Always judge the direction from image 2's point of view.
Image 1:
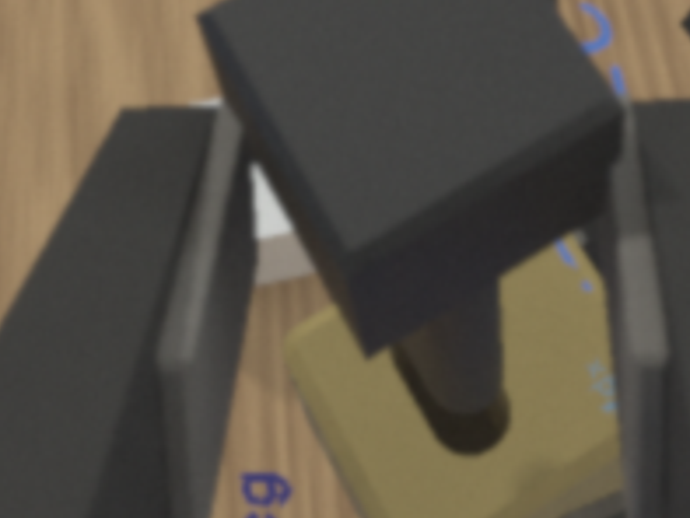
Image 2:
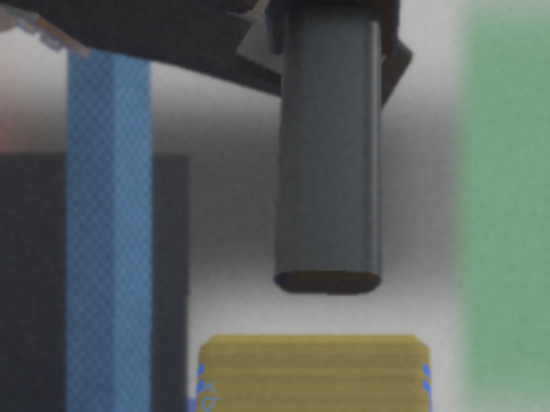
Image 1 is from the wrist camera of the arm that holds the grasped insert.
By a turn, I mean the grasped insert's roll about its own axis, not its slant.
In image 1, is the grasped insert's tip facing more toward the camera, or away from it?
Away

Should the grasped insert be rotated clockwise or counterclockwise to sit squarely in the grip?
Counterclockwise

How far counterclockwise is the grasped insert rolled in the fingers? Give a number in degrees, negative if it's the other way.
-31
